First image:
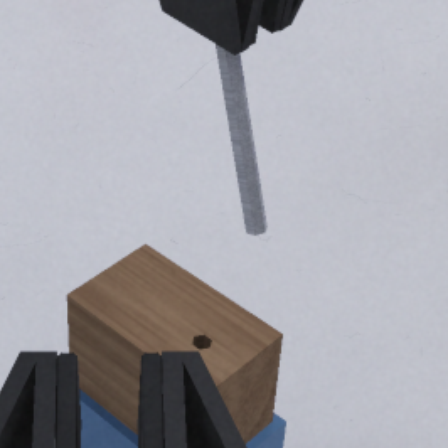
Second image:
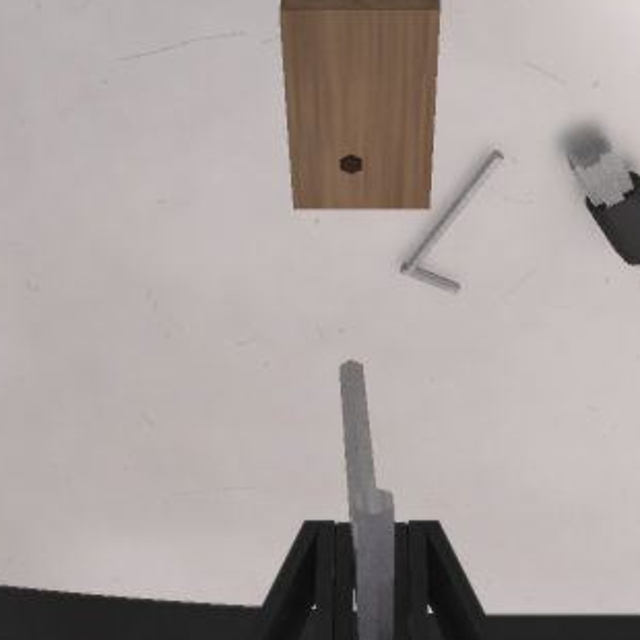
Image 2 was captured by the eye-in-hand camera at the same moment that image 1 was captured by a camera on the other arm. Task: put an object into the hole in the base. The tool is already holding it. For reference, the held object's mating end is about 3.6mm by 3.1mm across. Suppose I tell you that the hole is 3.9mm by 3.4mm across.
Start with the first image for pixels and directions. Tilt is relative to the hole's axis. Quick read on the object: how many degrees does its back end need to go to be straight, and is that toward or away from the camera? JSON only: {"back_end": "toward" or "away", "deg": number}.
{"back_end": "toward", "deg": 15}

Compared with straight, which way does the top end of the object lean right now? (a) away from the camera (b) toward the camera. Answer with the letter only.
a

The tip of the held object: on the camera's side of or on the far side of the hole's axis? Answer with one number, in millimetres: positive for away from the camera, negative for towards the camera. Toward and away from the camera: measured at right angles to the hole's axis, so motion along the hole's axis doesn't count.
-5.7

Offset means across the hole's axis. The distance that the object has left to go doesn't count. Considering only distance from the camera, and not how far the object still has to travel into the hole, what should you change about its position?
Move it farther from the camera

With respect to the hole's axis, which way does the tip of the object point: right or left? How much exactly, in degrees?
13 deg right

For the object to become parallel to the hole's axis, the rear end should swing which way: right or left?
right

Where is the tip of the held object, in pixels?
[257, 231]

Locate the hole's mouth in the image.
[201, 342]

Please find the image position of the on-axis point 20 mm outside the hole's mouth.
[206, 257]

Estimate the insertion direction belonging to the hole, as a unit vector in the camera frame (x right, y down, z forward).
[0.00, 0.81, 0.58]

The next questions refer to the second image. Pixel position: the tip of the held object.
[351, 370]

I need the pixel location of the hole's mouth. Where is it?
[351, 164]

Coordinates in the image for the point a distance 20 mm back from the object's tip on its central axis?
[359, 461]

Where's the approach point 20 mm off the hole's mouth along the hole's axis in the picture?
[348, 257]

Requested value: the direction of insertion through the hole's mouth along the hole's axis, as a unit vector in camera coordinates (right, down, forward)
[0.00, -0.76, 0.65]

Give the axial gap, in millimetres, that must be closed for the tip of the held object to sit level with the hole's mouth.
31.3 mm

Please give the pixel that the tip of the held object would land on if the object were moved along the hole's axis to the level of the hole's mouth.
[354, 213]

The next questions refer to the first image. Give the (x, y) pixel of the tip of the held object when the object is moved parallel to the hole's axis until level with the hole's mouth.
[244, 369]
